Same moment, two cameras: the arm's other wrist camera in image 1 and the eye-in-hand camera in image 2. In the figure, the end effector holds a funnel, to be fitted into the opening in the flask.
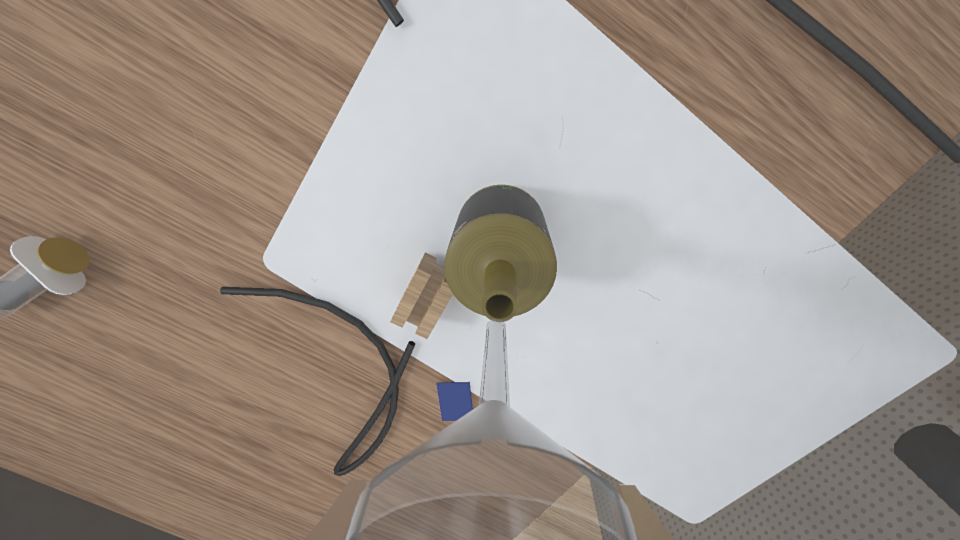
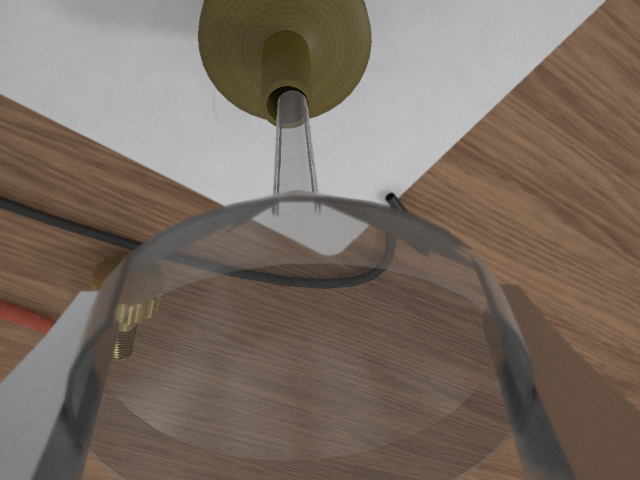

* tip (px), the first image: (496, 326)
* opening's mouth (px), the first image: (499, 306)
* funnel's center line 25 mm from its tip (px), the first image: (495, 370)
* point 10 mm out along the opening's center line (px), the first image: (499, 320)
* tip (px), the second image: (292, 104)
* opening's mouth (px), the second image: (287, 105)
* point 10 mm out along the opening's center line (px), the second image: (288, 125)
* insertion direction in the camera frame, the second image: [-0.06, -0.69, 0.73]
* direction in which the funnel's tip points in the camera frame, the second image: [-0.06, -0.65, 0.75]
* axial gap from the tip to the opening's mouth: 8 mm
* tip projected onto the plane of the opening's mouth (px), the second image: (291, 89)
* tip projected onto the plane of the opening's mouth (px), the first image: (496, 316)

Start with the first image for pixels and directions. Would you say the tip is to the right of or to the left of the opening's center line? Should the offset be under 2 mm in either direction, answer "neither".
neither

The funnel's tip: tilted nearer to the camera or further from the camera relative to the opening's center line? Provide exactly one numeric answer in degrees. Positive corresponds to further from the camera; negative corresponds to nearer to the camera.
-2

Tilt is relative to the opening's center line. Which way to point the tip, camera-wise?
Away from the camera.

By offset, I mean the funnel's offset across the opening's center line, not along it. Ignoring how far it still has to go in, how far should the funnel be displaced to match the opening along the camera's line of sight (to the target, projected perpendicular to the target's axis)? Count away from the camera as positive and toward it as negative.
-5 mm

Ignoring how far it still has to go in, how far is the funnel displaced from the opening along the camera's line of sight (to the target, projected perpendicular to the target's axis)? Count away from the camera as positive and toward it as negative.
+5 mm

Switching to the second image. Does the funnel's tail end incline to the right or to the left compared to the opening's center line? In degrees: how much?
0°

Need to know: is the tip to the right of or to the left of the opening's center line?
right

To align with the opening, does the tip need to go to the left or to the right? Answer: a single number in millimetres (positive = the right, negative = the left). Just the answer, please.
-1
